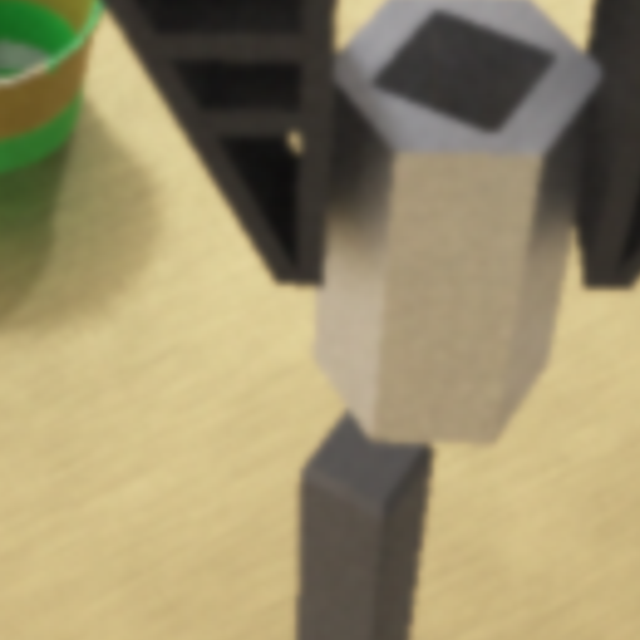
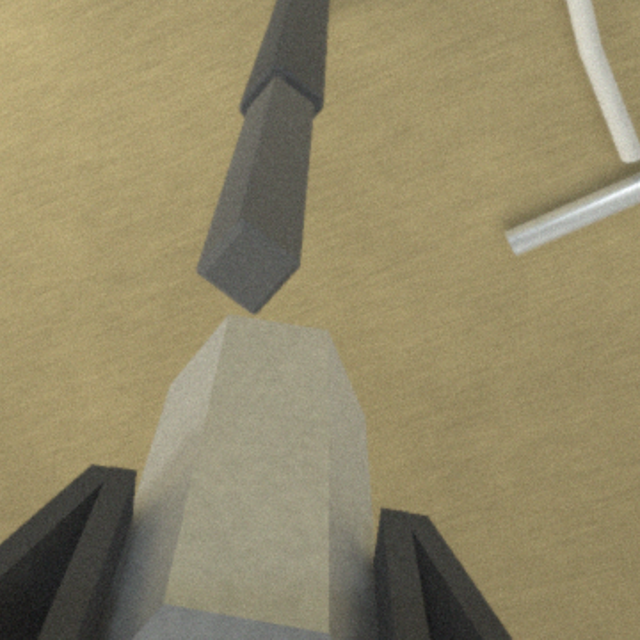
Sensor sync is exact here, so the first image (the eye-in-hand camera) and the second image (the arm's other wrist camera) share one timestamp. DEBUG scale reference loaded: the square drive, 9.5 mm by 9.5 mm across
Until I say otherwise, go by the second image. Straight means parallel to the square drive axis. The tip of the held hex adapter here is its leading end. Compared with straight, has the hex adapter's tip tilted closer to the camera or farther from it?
Farther from the camera.
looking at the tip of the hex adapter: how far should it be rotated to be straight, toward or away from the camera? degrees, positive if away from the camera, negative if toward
-5°
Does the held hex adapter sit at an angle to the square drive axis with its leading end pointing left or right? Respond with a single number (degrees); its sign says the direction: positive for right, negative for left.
0
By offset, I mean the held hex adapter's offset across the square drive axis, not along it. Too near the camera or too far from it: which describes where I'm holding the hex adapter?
Too far from it.
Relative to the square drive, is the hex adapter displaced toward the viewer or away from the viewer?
Away from the viewer
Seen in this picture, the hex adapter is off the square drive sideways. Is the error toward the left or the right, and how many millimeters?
Toward the right, 4.4 mm
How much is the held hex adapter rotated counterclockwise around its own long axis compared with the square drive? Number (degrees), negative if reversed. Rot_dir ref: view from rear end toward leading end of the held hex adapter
1
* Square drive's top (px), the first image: [368, 455]
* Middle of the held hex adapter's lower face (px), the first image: [430, 365]
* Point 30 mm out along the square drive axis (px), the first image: [384, 246]
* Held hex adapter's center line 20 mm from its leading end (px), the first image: [450, 190]
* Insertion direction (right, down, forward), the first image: [0.01, 0.57, 0.82]
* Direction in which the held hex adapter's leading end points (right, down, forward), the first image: [0.00, 0.63, 0.77]
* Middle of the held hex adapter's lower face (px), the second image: [267, 398]
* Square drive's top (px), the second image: [246, 271]
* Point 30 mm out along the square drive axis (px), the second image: [205, 471]
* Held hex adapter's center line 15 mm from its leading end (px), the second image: [253, 519]
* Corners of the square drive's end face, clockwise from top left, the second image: [240, 229], [293, 269], [252, 313], [201, 274]
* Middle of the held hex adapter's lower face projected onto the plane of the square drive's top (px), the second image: [280, 295]
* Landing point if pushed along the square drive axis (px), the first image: [416, 478]
